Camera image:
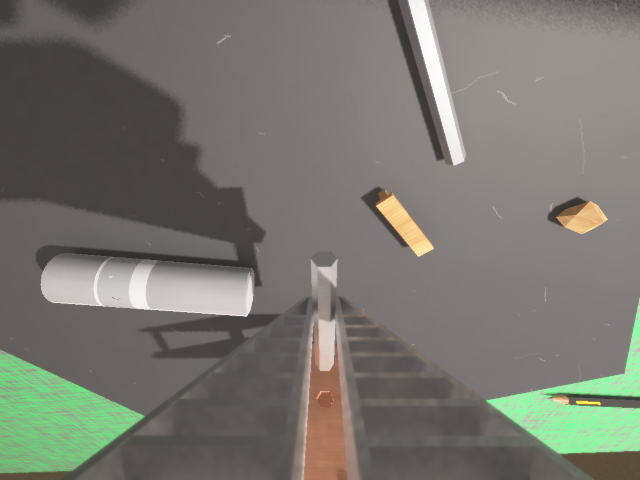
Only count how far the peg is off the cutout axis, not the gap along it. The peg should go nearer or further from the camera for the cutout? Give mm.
Nearer, 2 mm.
